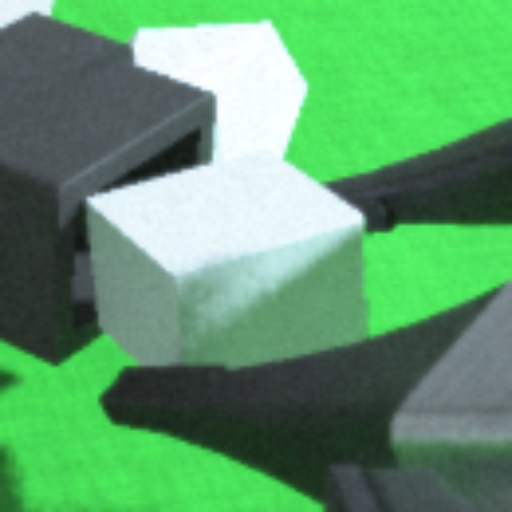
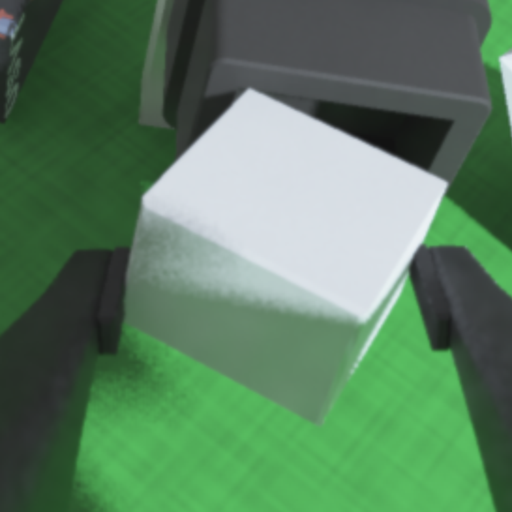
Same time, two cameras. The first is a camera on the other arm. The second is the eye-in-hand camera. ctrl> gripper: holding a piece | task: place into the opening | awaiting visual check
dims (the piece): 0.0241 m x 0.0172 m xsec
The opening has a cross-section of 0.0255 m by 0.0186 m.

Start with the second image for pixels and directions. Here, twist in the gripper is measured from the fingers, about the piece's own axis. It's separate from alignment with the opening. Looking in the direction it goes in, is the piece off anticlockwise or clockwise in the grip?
clockwise
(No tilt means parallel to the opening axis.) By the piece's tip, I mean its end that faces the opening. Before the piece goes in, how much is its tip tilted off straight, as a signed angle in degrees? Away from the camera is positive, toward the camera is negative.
+19.0°
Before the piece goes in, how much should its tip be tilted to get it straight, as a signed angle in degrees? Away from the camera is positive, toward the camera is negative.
-19.0°
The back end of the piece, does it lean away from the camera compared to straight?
No
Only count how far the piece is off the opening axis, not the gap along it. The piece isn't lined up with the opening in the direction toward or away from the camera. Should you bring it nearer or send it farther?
Farther
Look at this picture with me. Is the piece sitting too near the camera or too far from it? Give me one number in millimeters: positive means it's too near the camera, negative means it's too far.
+2.2 mm
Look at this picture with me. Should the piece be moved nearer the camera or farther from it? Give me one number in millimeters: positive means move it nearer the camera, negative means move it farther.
-2.2 mm
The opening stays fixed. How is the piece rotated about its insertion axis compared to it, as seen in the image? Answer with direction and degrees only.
counterclockwise 2.3 degrees
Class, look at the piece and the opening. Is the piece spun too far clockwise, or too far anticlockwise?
anticlockwise
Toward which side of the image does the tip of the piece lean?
Right
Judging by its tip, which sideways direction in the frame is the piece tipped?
Right
